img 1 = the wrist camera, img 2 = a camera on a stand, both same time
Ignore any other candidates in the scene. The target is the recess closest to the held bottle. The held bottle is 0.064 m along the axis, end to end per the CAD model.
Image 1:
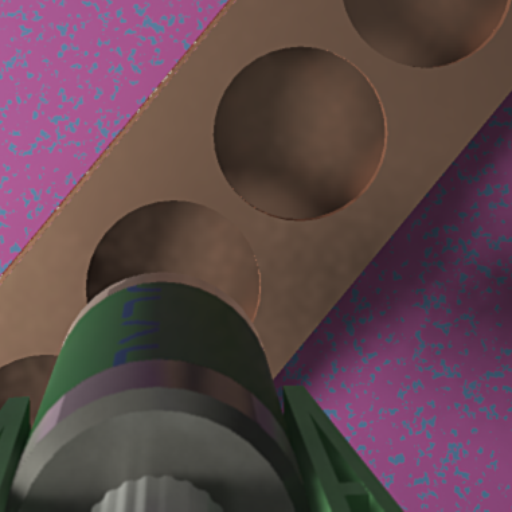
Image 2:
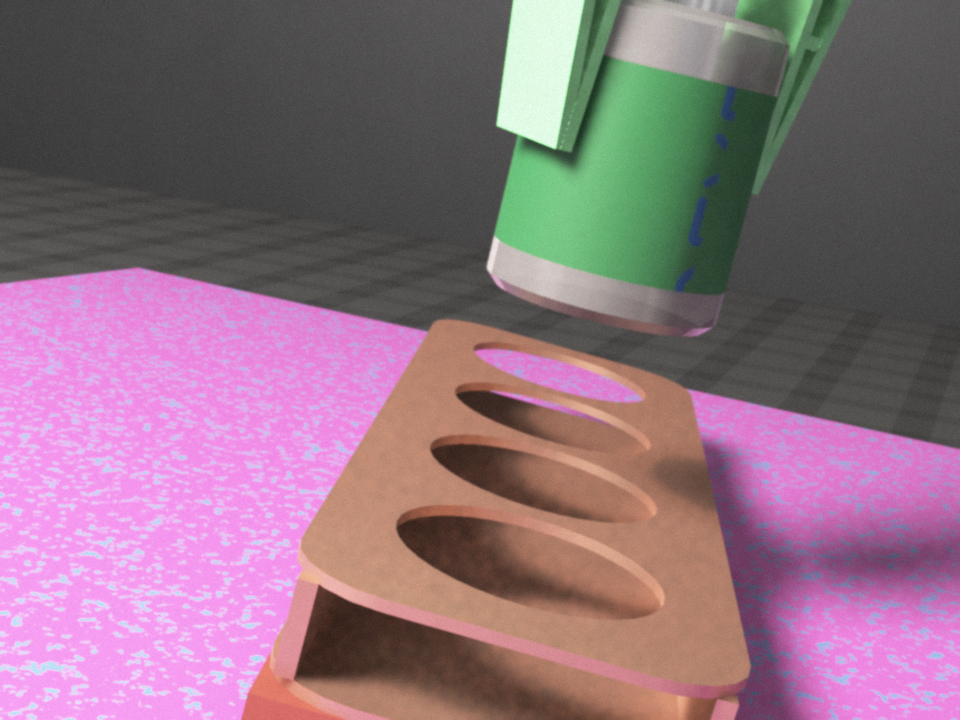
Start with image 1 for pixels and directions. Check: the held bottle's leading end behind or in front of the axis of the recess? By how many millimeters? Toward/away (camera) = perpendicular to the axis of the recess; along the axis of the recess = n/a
Behind, 4.6 mm
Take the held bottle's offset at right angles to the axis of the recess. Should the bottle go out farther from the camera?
No
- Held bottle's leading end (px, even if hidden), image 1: (162, 373)
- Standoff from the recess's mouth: 33.8 mm
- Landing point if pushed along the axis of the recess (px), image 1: (161, 306)
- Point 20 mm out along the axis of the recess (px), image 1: (175, 320)
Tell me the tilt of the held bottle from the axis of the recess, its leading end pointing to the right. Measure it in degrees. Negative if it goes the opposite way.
1
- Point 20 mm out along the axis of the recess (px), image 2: (573, 372)
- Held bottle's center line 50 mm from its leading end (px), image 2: (671, 19)
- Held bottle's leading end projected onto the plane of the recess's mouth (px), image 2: (546, 485)
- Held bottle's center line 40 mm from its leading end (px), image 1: (158, 497)
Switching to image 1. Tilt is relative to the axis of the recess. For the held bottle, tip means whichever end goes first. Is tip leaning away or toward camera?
away
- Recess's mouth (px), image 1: (173, 287)
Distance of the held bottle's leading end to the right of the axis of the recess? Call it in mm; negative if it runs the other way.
-3.1
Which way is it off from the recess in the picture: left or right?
Left
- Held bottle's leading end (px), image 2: (598, 305)
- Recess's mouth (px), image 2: (543, 476)
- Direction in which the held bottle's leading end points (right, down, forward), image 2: [-0.23, 0.95, 0.20]
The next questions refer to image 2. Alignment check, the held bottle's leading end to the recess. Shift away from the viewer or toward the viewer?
Away
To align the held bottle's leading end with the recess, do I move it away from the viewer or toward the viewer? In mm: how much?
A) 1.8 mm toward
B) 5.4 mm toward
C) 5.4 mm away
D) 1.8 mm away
C
